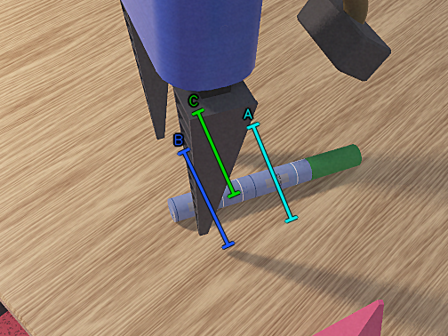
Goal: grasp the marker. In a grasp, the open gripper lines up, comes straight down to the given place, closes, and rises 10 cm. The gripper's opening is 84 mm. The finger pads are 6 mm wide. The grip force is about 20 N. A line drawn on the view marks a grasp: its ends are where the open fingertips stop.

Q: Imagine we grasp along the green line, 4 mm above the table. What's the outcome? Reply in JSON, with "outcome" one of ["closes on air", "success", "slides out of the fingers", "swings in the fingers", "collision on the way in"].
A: {"outcome": "collision on the way in"}
